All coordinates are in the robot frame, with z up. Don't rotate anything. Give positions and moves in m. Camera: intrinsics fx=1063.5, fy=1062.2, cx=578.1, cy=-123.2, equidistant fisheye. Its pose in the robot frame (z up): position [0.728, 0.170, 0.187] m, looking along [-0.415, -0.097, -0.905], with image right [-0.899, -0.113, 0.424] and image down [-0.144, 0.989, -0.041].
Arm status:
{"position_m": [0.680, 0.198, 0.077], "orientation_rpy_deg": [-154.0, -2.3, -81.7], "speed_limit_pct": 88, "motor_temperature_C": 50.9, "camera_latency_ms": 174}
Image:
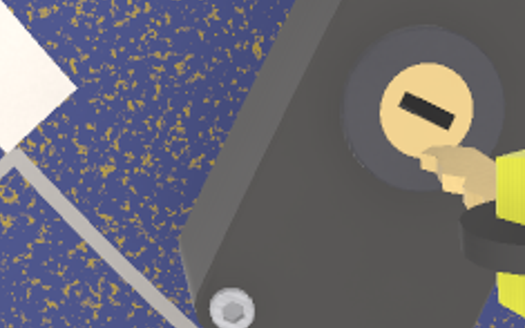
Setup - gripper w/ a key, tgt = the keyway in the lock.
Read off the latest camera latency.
174 ms
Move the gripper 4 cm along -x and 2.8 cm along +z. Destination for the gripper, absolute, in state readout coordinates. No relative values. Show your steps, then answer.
Now at [0.680, 0.198, 0.077]
Move by [-0.040, 0.000, 0.028]
x: 0.680 - 0.040 = 0.640
y: 0.198 + 0.000 = 0.198
z: 0.077 + 0.028 = 0.105
So: [0.640, 0.198, 0.105]
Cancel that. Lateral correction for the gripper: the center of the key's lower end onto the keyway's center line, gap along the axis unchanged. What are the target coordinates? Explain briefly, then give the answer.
Now at [0.680, 0.198, 0.077]
Move by [0.000, -0.005, 0.000]
x: 0.680 + 0.000 = 0.680
y: 0.198 - 0.005 = 0.193
z: 0.077 + 0.000 = 0.077
So: [0.680, 0.193, 0.077]
